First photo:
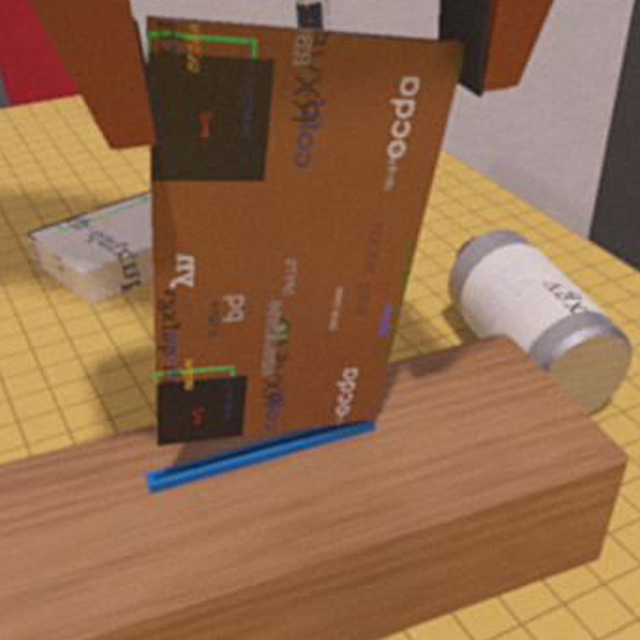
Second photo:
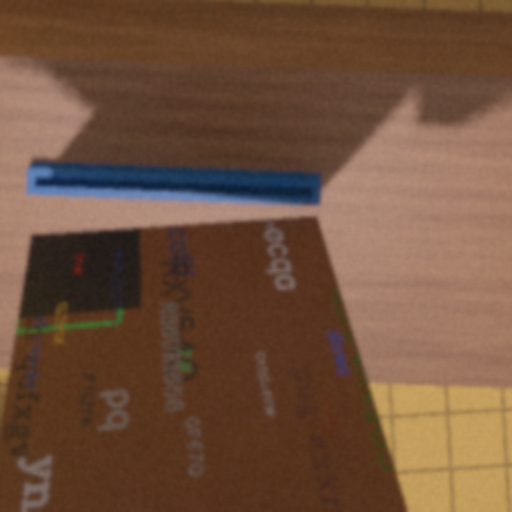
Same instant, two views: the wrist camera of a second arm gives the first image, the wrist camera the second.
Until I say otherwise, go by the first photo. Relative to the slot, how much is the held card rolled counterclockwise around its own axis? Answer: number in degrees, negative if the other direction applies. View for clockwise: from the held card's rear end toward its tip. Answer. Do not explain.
-1
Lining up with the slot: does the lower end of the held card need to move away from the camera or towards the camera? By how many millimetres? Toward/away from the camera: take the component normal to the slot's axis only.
away, 2.8 mm
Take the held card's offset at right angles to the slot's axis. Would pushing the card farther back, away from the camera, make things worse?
No
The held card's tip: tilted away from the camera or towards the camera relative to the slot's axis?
away
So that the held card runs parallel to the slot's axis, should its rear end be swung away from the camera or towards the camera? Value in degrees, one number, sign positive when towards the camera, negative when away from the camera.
-4
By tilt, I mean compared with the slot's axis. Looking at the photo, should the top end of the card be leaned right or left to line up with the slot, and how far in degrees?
Left, 11°
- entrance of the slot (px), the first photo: (263, 447)
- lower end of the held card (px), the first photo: (271, 431)
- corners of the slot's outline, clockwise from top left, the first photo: (153, 474), (363, 416), (366, 421), (155, 480)
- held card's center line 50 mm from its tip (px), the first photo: (294, 238)
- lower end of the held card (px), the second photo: (178, 225)
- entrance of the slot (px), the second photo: (174, 187)
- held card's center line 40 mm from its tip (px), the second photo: (194, 434)
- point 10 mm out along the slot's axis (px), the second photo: (168, 218)
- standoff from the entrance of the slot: 6.9 mm
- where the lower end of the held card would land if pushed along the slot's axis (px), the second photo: (182, 203)
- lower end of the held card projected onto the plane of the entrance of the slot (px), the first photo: (274, 453)
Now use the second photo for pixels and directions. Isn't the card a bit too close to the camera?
No
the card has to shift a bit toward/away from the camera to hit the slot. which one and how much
toward, 3.0 mm
